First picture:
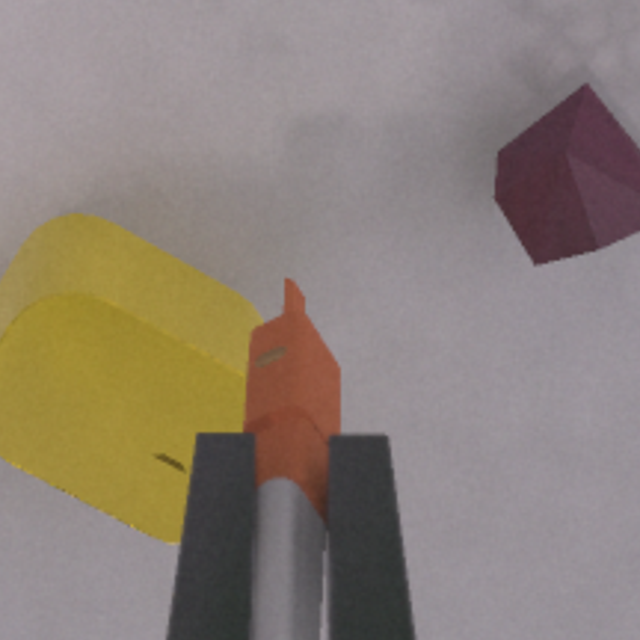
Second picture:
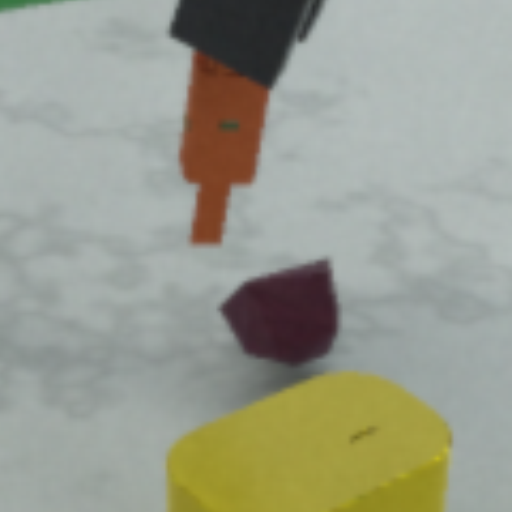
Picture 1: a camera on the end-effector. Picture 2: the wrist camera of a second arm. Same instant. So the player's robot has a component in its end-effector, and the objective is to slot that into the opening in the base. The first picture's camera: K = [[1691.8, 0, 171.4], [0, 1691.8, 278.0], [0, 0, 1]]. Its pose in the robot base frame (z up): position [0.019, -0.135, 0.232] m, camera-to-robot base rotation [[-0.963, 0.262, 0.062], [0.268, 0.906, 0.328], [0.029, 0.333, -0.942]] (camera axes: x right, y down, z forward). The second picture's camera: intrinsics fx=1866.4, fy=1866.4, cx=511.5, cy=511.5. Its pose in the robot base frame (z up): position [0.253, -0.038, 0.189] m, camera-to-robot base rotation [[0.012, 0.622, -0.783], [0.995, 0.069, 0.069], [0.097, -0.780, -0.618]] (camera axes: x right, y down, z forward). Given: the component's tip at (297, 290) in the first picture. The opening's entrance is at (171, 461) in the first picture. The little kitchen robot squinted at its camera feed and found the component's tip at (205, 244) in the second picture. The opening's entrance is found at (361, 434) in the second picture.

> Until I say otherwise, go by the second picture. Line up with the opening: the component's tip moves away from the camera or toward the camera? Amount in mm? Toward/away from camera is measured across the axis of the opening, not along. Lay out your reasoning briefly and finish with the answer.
The second picture: tip at (205, 244), opening at (361, 434)
The first picture: tip at (297, 290), opening at (171, 461)
Let g be the gap along the axis, d the offset away from the second picture's camera, and s the offset to the right in the second picture
s ≈ -22.9 mm
In the second picture it looks 25.9 mm out along the axis: 0.81 g + 0.59 d + 0.03 s = 25.9
In the first picture it looks 15.8 mm across the axis (right is positive): 0.96 d + 0.28 s = 15.8
Solving: g = 16.0 mm, d = 23.1 mm
Final answer: 23.1 mm toward

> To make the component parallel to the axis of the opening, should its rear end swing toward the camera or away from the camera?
Away

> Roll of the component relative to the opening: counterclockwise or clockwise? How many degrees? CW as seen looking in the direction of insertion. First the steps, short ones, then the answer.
Across its tip, its midline runs from (189, 243) to (220, 244)
Matched to the opening, that would run from (192, 248) to (217, 239)
So it's rolled about 28° clockwise
Final answer: 28 deg clockwise

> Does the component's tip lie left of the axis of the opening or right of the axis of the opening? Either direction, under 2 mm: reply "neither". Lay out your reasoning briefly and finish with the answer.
Tip at (205, 244), opening at (361, 434)
Gap along the axis ≈ 16.2 mm
Pushed straight in, it lands at (205, 338)
Its miss has a component of 158.7 px left
Scale that way ≈ 6.94 px/mm
Offset = 158.7 / 6.94 = 22.9 mm
Final answer: Left
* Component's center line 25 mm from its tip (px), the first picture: (293, 412)
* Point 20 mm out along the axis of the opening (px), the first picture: (175, 535)
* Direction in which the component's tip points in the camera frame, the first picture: [0.08, -0.49, 0.87]
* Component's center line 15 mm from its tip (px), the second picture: (217, 161)
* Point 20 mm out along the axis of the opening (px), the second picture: (369, 314)
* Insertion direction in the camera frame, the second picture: [-0.10, 0.78, 0.62]
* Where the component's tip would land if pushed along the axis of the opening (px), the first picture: (284, 246)
